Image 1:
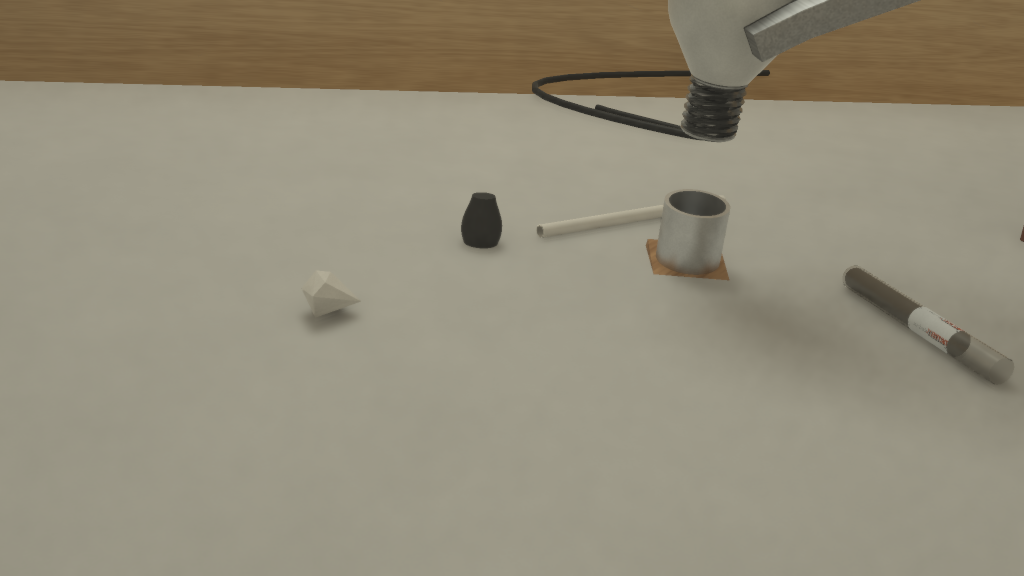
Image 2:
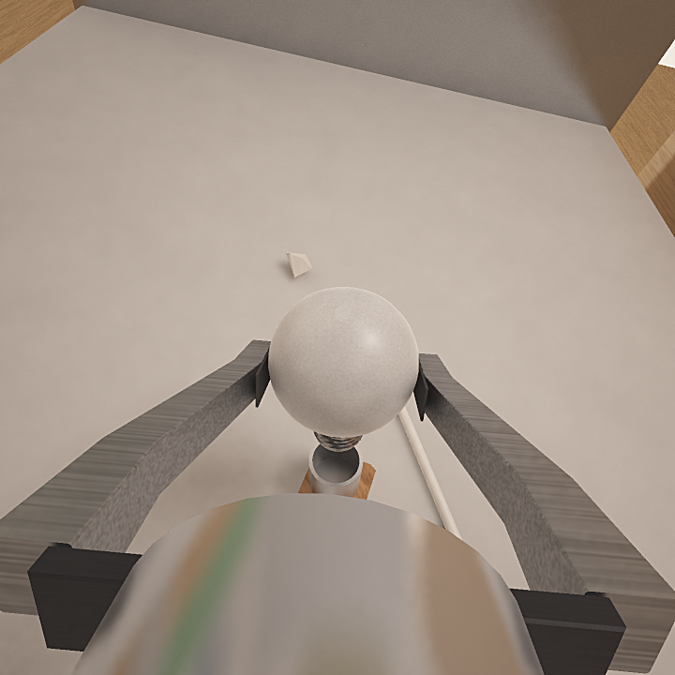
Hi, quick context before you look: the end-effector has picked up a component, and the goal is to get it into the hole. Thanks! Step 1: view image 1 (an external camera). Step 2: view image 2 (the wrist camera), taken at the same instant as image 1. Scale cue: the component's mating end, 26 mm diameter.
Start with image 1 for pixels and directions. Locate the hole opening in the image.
[697, 203]
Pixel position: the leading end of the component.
[707, 131]
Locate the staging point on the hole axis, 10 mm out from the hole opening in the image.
[700, 183]
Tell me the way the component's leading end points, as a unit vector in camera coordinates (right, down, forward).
[-0.12, 0.86, 0.49]
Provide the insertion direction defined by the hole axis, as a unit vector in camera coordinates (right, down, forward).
[-0.08, 0.86, 0.50]
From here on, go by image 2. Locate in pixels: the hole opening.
[336, 459]
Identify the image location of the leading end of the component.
[338, 428]
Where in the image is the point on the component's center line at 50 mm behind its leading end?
[342, 374]
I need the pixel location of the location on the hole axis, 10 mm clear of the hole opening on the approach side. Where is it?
[336, 452]
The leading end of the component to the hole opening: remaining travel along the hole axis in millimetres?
35.4 mm
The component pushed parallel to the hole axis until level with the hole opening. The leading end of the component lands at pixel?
[336, 458]
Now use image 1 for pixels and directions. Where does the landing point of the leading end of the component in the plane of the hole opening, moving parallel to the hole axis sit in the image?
[695, 203]
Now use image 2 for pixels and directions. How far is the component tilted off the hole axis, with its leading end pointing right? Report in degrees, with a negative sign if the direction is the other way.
0
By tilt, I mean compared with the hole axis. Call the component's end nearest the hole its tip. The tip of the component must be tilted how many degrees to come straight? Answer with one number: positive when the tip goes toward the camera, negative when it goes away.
+3°
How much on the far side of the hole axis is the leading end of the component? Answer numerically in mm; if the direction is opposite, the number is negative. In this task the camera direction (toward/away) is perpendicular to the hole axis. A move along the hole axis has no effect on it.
1.1
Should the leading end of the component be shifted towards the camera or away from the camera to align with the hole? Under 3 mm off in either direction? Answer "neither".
neither
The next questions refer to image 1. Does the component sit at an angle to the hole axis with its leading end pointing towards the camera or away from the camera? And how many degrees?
towards, 1°
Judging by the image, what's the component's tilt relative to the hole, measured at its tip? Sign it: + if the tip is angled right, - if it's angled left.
-2°
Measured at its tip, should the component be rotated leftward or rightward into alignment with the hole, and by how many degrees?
Rightward, 2°
